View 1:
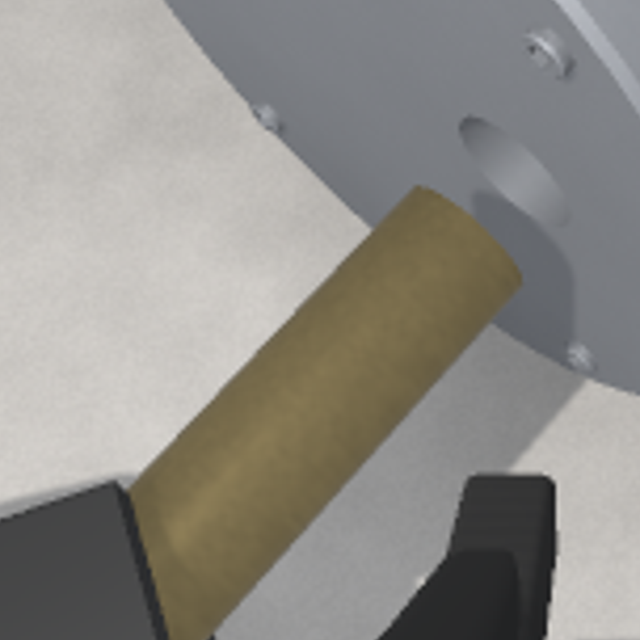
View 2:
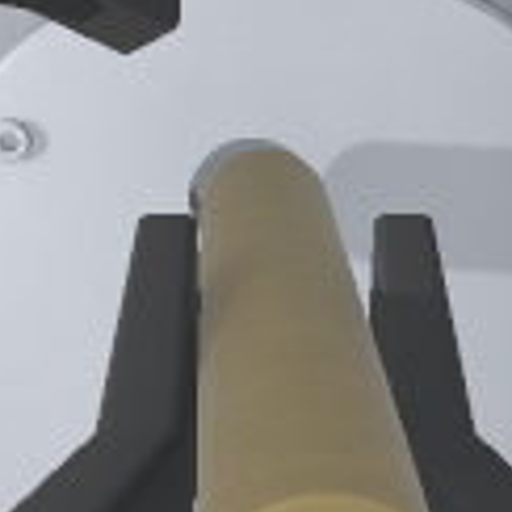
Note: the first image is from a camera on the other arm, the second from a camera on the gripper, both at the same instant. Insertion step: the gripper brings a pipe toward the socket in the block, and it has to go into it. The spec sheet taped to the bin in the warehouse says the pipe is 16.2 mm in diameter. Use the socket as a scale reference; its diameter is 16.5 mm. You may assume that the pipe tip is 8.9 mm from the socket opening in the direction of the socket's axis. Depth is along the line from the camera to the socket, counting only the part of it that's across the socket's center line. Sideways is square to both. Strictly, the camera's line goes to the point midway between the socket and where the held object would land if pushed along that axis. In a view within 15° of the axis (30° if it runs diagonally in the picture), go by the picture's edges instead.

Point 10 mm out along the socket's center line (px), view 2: [251, 219]
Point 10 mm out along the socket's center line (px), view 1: [453, 234]
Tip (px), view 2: [265, 211]
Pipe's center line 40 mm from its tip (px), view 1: [210, 517]
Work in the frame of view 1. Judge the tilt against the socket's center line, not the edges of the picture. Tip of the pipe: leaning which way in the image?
Left
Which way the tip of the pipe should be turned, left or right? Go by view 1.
It should be turned to the right.
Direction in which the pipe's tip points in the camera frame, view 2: [-0.05, -0.28, 0.96]
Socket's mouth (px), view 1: [514, 173]
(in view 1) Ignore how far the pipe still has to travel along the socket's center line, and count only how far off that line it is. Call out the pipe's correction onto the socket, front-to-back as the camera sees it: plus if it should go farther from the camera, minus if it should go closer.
-1 mm
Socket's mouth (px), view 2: [252, 199]
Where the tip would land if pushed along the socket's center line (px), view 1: [520, 184]
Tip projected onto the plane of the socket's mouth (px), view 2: [264, 193]
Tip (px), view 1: [466, 238]
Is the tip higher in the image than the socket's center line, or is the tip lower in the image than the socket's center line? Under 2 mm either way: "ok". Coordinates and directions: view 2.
ok
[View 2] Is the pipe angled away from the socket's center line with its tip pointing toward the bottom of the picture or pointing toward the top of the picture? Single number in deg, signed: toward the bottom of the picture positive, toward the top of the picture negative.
1
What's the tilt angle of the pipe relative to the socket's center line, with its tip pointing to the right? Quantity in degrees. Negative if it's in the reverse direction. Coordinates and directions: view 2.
-2
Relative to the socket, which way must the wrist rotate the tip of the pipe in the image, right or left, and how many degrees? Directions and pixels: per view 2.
Right, 2 degrees
